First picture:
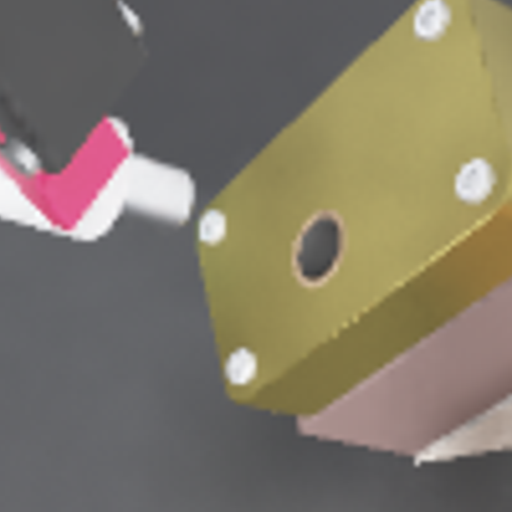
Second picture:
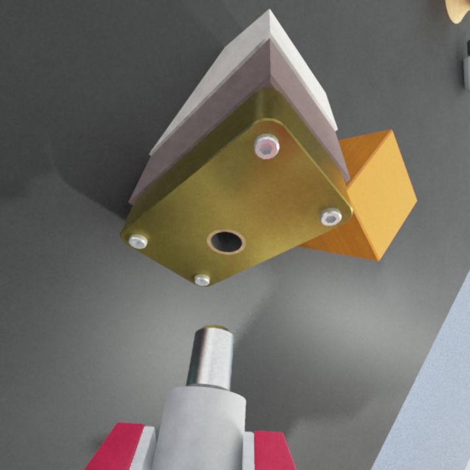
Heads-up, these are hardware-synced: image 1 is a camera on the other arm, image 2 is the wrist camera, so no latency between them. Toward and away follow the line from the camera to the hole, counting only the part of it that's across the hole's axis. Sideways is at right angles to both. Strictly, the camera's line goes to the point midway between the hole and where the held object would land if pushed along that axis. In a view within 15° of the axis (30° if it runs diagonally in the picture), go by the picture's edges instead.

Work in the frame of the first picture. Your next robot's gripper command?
It's lined up and straight, so guide it straight in.
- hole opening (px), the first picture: [319, 248]
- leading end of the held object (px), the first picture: [179, 205]
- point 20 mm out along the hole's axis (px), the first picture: [218, 217]
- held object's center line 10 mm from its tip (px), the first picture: [121, 187]
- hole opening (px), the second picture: [226, 242]
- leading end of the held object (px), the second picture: [215, 330]
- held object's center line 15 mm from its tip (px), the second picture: [206, 403]
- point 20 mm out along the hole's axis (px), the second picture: [218, 302]
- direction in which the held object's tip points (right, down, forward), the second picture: [0.08, -0.74, 0.67]
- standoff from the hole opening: 27.3 mm
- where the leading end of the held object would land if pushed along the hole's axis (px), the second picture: [226, 242]
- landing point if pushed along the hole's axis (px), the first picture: [319, 249]
